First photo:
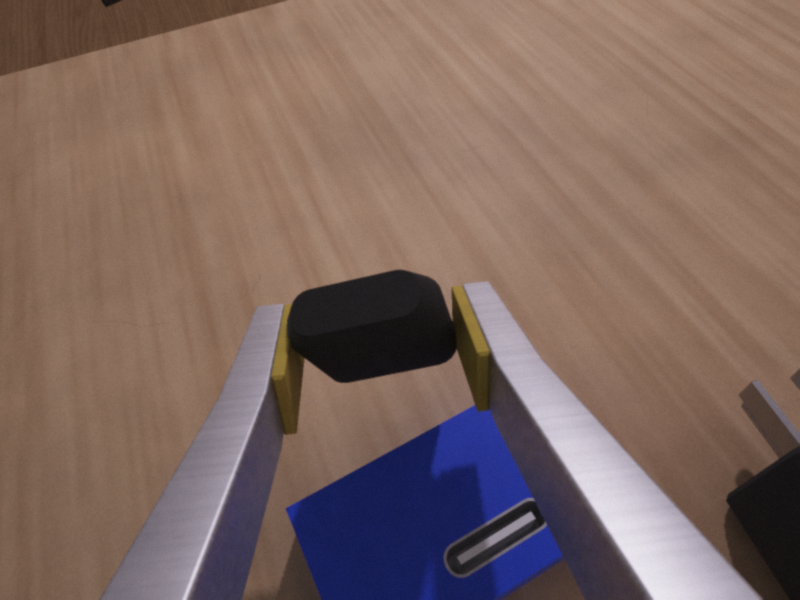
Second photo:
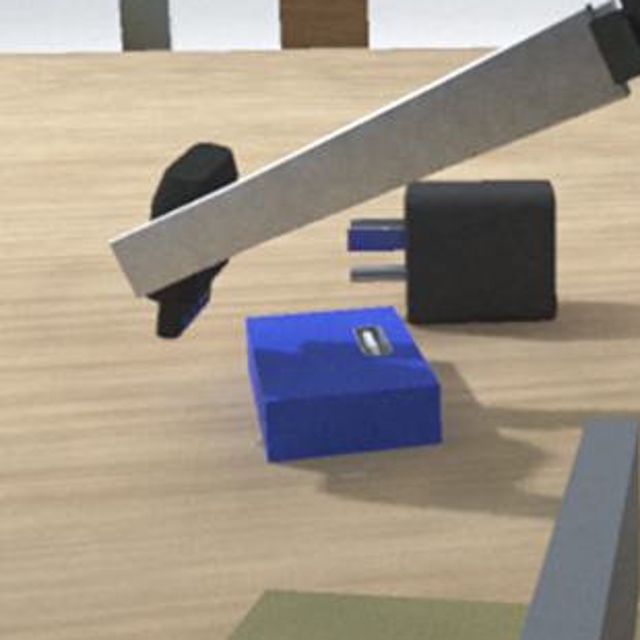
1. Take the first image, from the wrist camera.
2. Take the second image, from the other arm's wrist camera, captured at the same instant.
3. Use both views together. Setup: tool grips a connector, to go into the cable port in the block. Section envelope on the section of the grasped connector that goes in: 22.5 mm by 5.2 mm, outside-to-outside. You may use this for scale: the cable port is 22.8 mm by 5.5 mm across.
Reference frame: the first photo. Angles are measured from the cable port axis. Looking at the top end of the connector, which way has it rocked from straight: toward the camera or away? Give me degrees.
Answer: Toward the camera, 14°
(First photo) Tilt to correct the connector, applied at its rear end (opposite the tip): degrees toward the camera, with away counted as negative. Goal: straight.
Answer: -14°
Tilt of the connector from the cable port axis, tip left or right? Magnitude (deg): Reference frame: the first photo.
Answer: right, 7°
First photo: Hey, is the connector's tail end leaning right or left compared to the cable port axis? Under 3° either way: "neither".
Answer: left
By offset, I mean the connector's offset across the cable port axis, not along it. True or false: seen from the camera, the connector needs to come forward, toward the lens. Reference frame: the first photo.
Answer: True
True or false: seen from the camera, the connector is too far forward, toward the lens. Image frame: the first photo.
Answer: False
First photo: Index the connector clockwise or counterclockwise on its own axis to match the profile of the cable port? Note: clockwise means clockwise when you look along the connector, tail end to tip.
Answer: counterclockwise
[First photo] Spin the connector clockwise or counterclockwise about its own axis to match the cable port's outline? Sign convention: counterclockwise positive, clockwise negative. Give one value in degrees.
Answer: +22
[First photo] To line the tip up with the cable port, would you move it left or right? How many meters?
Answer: right, 0.0210 m
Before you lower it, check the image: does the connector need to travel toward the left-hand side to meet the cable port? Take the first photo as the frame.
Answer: No
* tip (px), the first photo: (399, 361)
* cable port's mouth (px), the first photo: (497, 536)
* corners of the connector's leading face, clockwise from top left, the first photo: (351, 360), (445, 341), (449, 363), (354, 382)
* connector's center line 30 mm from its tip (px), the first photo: (365, 317)
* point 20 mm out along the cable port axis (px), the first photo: (506, 510)
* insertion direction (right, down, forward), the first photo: [0.07, 0.58, 0.81]
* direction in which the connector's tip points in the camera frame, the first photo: [0.20, 0.37, 0.91]
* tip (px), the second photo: (183, 316)
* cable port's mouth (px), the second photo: (372, 339)
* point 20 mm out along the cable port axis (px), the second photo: (369, 255)
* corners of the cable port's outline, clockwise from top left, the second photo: (353, 327), (376, 325), (391, 352), (366, 355)
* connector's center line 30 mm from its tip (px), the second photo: (196, 192)
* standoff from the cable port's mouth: 0.0090 m
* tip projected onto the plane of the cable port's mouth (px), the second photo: (185, 356)
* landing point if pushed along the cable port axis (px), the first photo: (402, 380)
